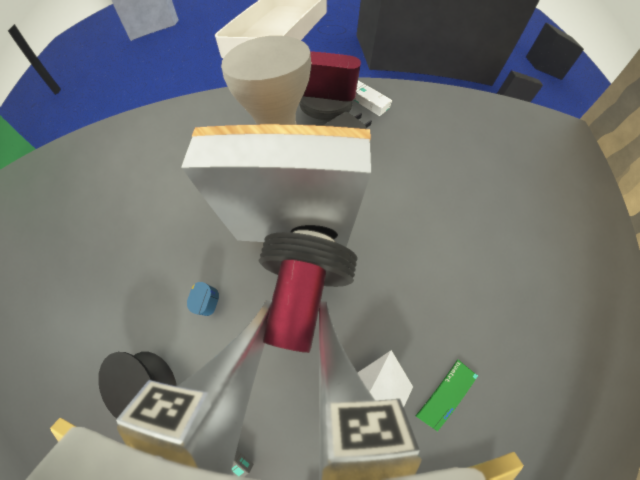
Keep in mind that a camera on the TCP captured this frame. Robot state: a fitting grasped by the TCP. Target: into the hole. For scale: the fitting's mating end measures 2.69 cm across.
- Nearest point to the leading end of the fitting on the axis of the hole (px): (313, 240)
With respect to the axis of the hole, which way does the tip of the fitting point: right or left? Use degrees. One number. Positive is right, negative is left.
7.9
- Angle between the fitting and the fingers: 61.3°
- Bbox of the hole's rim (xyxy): [290, 225, 337, 241]
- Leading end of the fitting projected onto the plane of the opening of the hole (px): (313, 233)
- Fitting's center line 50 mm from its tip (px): (294, 325)
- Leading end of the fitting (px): (313, 239)
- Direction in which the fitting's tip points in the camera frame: [0.20, -0.92, 0.33]
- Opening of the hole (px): (314, 234)
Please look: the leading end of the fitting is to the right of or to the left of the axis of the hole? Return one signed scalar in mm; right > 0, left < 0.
-0.5
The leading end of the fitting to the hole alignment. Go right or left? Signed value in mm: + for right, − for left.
0.5
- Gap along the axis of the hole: 4.0 mm
